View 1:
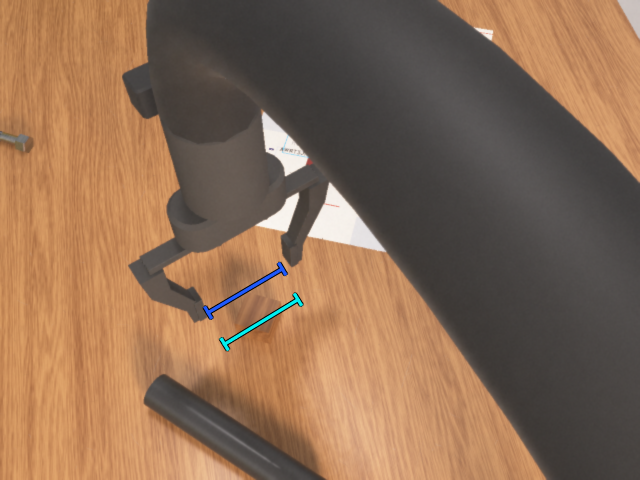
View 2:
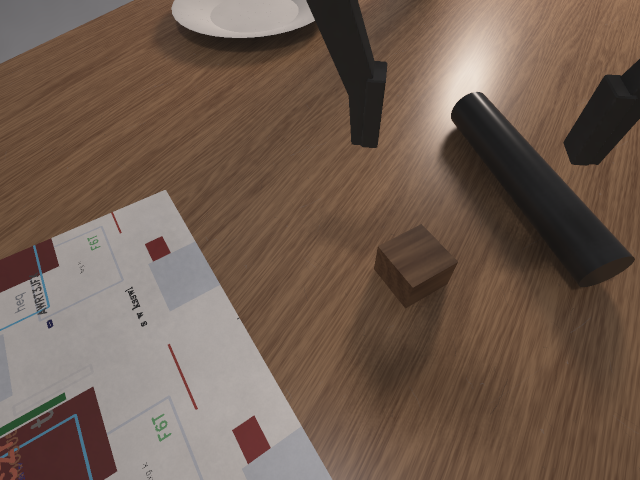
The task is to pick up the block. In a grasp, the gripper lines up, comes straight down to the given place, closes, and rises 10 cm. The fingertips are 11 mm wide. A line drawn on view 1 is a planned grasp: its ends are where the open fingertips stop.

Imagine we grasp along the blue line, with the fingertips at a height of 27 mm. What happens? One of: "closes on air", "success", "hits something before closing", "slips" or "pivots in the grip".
closes on air
